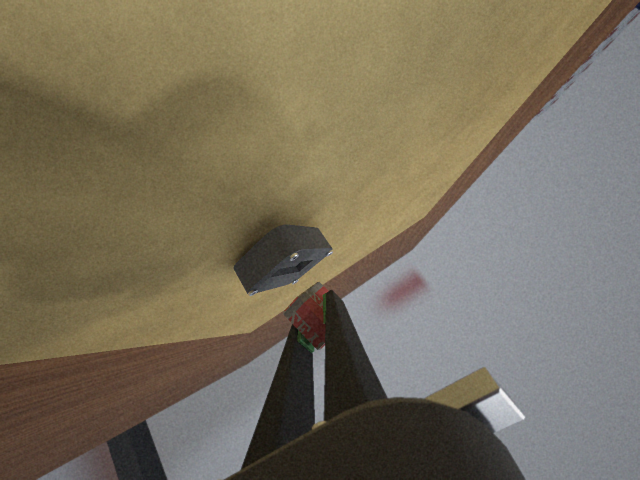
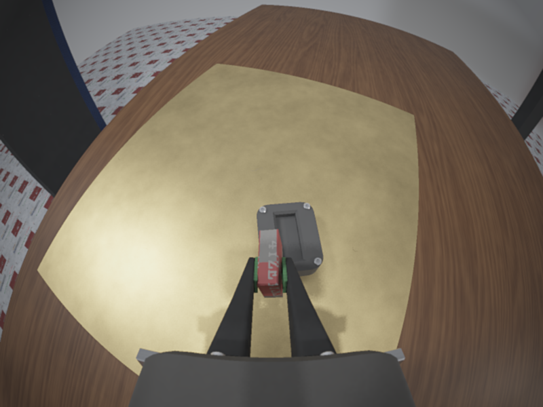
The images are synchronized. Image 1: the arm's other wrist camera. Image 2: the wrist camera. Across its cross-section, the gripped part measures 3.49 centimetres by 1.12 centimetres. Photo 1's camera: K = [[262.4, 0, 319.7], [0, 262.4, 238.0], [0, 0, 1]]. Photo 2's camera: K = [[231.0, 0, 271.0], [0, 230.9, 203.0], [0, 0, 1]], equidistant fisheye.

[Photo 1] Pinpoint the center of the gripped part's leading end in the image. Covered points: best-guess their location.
[302, 295]
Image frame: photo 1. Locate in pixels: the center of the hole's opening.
[293, 270]
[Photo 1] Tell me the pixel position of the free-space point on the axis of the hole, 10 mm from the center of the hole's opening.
[301, 282]
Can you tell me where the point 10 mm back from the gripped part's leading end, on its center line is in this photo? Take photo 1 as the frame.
[316, 308]
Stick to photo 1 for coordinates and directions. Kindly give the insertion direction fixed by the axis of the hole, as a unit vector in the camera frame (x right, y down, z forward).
[-0.55, -0.79, 0.28]
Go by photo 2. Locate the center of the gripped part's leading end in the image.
[274, 272]
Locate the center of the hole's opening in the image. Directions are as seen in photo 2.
[288, 235]
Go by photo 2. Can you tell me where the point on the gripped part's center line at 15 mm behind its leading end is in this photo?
[270, 261]
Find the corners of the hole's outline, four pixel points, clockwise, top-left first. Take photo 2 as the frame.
[275, 213], [295, 211], [303, 258], [281, 260]
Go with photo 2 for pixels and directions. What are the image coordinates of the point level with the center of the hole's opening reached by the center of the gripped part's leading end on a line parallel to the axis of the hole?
[273, 279]
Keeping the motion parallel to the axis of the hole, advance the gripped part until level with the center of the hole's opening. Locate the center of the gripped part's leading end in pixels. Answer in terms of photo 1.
[280, 259]
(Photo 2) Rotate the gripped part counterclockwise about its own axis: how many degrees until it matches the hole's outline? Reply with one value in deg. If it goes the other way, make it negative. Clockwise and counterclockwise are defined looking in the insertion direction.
6
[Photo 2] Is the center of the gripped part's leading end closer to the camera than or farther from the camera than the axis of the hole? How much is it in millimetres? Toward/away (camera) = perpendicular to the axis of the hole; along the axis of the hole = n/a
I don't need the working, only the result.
37.6 mm closer
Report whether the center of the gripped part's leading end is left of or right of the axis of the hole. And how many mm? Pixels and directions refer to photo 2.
5.7 mm left
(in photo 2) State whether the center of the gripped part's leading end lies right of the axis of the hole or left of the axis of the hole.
Left
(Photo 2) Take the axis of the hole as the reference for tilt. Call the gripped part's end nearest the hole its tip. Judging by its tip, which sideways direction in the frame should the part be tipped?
Left
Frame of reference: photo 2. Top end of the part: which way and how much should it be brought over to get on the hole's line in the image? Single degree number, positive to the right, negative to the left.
11°
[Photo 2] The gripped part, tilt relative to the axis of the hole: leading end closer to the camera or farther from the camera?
Closer
